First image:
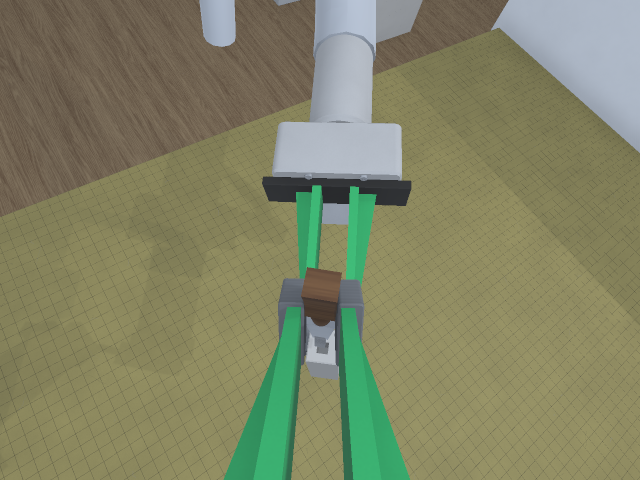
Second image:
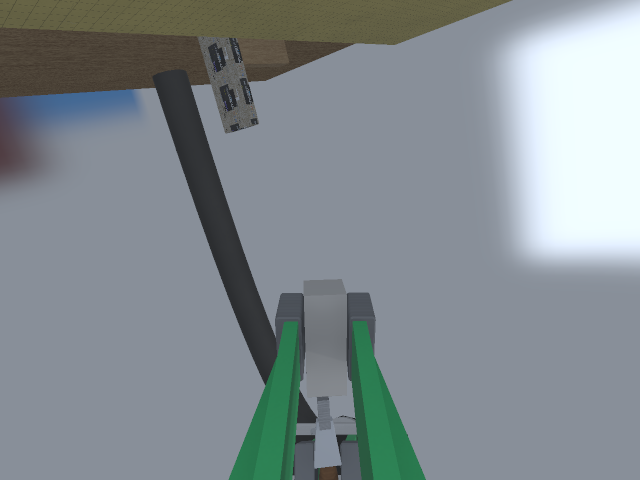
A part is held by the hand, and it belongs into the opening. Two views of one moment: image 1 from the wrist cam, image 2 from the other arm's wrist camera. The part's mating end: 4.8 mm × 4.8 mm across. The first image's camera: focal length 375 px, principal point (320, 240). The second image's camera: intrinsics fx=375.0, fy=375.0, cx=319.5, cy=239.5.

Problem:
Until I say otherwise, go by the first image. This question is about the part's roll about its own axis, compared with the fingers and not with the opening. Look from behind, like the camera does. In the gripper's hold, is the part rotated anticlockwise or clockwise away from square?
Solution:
It's rotated clockwise by 9 degrees.
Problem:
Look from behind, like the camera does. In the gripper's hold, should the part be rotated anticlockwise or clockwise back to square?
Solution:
It should be rotated anticlockwise by 9 degrees.
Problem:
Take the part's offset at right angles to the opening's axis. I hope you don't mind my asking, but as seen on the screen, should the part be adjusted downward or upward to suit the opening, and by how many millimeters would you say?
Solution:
Downward, 1 mm
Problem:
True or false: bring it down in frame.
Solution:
True
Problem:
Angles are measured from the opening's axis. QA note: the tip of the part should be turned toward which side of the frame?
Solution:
Right
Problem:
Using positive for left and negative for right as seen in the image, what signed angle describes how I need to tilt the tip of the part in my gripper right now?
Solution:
-3°
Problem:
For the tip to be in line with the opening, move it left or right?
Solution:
Right
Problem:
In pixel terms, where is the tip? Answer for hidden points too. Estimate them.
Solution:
(320, 342)
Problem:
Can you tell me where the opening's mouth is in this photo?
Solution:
(322, 347)
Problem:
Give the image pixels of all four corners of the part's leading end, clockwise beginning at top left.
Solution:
(316, 336), (326, 337), (324, 348), (314, 346)
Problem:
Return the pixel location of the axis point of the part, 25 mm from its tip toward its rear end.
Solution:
(320, 325)
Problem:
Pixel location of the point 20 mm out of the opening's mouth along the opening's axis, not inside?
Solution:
(320, 336)
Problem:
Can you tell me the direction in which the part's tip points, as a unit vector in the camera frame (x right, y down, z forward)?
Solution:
[0.00, 0.50, 0.87]
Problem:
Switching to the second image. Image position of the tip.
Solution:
(322, 397)
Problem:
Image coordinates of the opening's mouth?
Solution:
(324, 382)
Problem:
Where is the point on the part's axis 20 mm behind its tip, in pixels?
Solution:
(325, 439)
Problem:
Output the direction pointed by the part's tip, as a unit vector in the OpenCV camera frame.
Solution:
[-0.07, -0.97, -0.22]
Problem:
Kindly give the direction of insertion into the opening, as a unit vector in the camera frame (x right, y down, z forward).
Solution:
[-0.02, -0.97, -0.23]
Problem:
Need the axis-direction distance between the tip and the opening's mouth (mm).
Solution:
6
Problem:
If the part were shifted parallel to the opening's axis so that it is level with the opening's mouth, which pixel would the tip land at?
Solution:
(322, 384)
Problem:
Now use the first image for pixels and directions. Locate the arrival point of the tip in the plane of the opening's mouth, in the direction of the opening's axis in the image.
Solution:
(321, 345)
